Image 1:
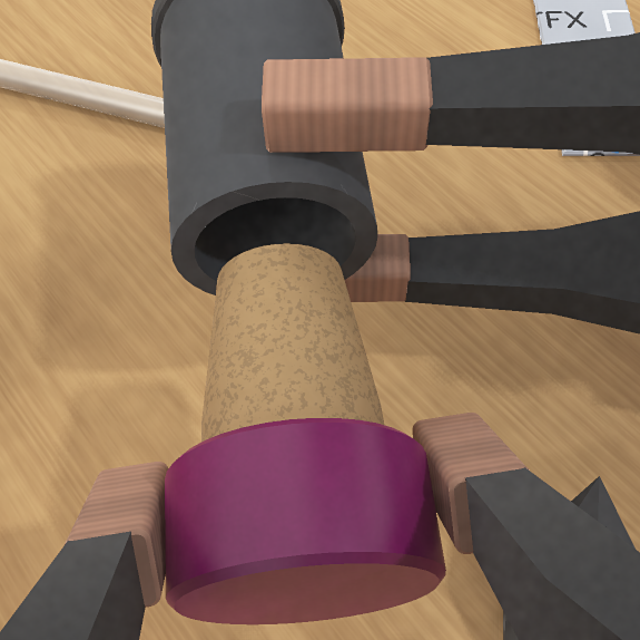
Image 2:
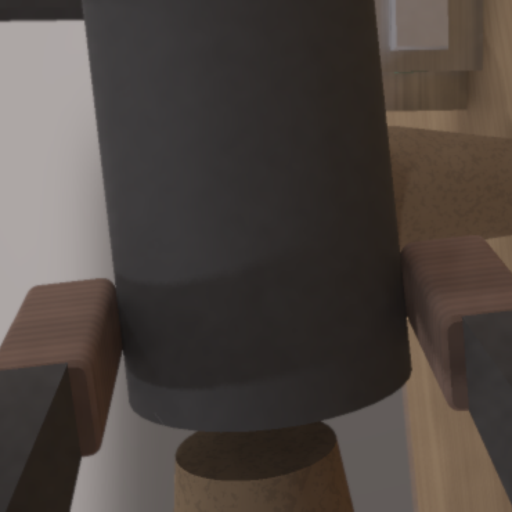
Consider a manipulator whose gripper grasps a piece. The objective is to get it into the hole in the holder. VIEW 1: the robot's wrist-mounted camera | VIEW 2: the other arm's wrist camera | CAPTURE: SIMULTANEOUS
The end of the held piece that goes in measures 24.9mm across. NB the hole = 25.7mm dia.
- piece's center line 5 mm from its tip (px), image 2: (260, 486)

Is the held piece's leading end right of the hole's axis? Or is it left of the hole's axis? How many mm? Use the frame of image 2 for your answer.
left, 2.5 mm

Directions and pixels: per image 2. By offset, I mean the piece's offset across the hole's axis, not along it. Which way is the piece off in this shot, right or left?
It's off to the left.

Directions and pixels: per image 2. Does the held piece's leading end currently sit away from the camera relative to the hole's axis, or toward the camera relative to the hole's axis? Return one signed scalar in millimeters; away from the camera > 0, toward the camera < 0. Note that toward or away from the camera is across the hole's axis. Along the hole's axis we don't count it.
0.0

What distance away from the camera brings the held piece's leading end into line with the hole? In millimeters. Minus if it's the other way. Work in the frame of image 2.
0.0

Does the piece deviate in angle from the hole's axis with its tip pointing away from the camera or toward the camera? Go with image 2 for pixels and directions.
toward

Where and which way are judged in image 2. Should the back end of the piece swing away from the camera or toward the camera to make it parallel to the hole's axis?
toward
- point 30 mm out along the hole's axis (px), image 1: (297, 423)
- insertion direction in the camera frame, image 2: [-0.11, -0.99, -0.06]
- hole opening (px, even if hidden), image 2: (270, 379)
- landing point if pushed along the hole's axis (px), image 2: (249, 381)
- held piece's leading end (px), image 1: (279, 279)
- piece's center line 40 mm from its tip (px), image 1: (303, 542)
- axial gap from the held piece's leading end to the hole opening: 7.5 mm
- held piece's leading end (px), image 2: (256, 444)
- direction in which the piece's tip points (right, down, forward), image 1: [-0.09, -0.87, 0.49]
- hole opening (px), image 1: (275, 248)
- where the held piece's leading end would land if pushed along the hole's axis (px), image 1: (274, 239)

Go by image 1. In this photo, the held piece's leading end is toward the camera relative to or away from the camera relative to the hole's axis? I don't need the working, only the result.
toward

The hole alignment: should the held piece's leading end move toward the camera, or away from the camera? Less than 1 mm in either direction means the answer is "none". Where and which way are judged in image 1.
away
